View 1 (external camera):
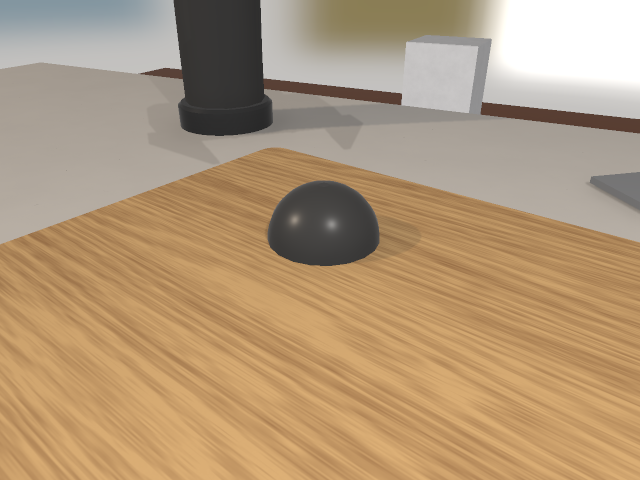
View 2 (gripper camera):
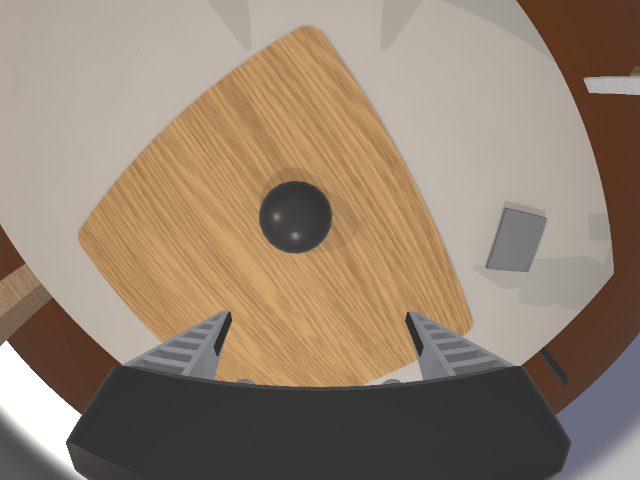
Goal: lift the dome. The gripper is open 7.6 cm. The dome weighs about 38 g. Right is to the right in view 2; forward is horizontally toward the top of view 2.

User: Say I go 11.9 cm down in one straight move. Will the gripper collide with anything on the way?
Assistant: Yes.
